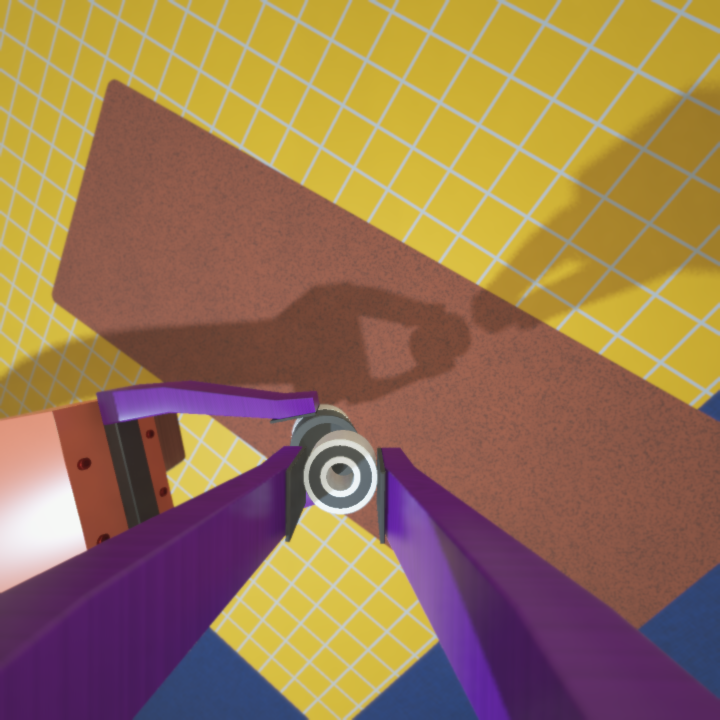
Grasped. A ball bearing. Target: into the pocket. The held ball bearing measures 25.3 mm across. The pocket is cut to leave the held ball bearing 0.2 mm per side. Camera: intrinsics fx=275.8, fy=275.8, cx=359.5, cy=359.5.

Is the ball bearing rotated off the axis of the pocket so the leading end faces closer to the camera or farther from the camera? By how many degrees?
4.3° farther
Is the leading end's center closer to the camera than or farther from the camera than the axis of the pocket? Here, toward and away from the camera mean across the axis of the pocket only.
closer
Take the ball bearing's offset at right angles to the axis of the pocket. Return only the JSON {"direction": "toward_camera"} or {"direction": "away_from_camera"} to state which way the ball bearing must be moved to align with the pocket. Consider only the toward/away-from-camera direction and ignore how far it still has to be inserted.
{"direction": "away_from_camera"}
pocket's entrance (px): (326, 450)
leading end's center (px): (343, 463)
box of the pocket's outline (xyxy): [297, 423, 353, 477]
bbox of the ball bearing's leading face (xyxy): [310, 430, 376, 496]
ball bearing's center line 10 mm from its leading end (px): (340, 474)
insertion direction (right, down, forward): [-0.19, -0.03, 0.98]
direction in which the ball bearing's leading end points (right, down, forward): [0.02, 0.00, 1.00]
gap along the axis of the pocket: 23.7 mm
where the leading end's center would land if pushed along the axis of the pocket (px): (336, 443)
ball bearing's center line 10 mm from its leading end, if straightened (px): (346, 474)
